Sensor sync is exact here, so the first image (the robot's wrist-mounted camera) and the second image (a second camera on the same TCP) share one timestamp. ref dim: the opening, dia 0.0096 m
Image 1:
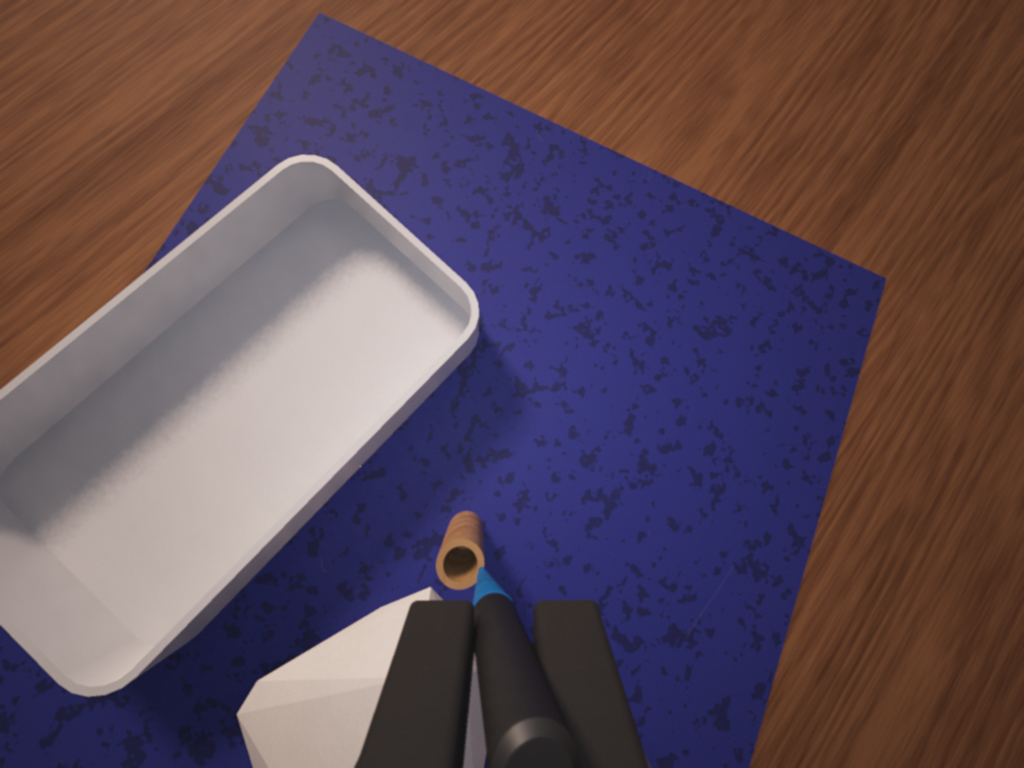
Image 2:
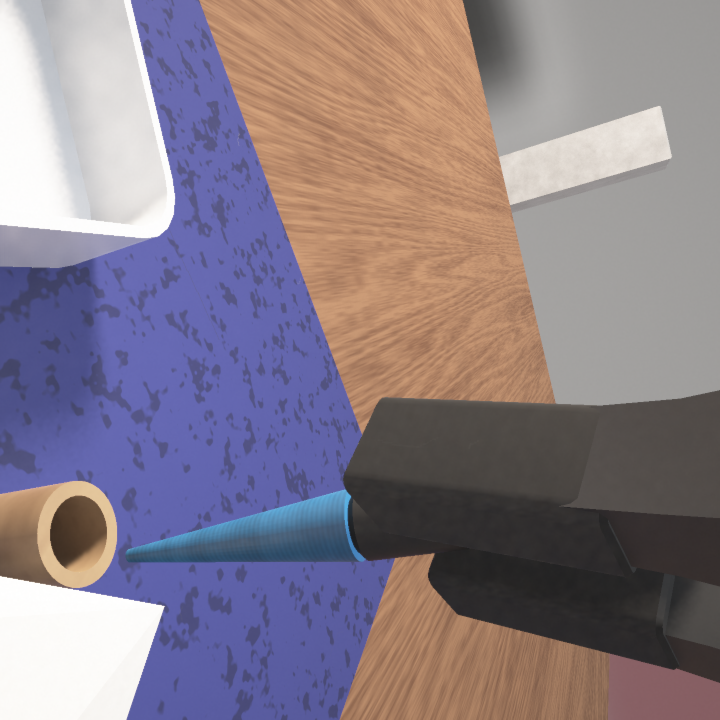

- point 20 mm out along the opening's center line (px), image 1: [455, 592]
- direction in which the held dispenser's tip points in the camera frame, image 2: [-0.93, 0.20, 0.30]
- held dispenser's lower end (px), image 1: [481, 569]
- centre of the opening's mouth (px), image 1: [460, 564]
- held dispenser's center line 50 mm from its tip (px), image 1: [507, 664]
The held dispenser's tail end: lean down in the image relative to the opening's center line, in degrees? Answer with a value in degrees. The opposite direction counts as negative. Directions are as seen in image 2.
-1
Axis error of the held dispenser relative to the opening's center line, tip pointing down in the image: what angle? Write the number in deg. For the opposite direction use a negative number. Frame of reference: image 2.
1
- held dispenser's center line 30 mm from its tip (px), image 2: [342, 526]
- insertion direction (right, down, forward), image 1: [-0.08, 0.15, 0.99]
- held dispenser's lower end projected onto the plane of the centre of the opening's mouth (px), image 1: [481, 565]
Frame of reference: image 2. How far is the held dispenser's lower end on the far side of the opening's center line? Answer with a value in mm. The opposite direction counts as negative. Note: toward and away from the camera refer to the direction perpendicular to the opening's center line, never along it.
4.6
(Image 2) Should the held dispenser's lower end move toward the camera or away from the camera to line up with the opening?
toward
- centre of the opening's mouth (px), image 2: [79, 533]
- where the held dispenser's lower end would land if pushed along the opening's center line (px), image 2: [107, 558]
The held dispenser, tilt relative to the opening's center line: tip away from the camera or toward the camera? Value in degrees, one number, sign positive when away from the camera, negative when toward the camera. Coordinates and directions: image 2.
-5
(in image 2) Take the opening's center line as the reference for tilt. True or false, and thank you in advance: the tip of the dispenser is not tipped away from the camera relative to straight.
True
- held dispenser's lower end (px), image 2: [129, 555]
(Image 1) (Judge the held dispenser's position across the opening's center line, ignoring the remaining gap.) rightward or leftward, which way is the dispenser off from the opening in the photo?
rightward
